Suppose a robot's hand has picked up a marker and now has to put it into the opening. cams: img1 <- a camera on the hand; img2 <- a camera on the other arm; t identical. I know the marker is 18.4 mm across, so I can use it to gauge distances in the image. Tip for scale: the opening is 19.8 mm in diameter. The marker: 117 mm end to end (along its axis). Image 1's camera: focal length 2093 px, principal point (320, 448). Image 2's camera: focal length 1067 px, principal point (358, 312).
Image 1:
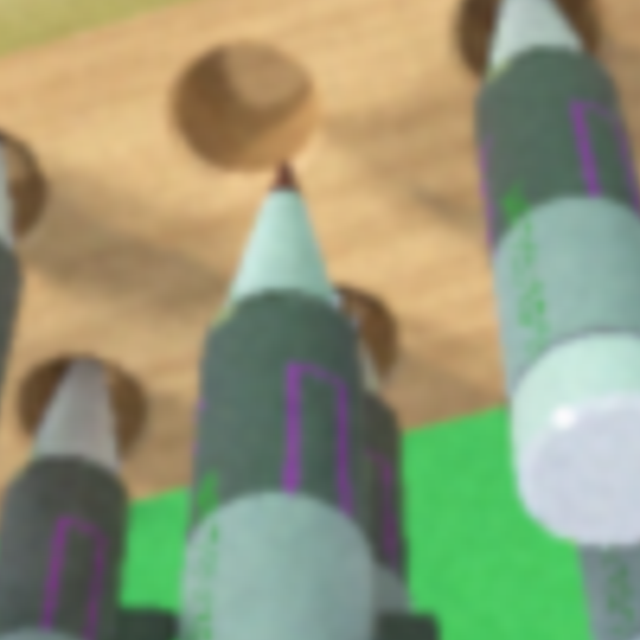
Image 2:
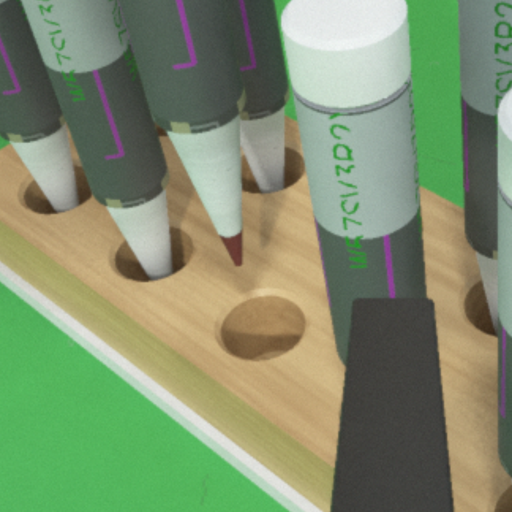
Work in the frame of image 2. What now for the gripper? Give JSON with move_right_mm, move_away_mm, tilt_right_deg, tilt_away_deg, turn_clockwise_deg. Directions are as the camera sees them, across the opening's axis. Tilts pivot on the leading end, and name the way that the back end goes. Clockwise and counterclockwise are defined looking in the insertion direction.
{"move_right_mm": 1.9, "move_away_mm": -5.1, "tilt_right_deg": 0, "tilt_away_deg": 0, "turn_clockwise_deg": 0}
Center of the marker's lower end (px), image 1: (285, 167)
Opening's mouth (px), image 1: (246, 115)
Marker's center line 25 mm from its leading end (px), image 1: (283, 270)
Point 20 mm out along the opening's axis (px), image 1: (242, 189)
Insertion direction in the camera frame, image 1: [0.00, -0.60, 0.80]
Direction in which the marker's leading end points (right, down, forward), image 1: [0.00, -0.60, 0.80]
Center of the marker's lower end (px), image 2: (238, 263)
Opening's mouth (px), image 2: (262, 323)
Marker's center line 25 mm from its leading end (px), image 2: (216, 177)
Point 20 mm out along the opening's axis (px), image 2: (247, 261)
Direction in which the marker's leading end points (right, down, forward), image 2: [0.09, 0.67, 0.73]
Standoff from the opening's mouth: 15 mm
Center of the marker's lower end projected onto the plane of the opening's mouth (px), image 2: (250, 309)
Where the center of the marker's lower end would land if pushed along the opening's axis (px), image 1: (286, 111)
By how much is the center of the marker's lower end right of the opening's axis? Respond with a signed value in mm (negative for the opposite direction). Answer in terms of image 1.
+5
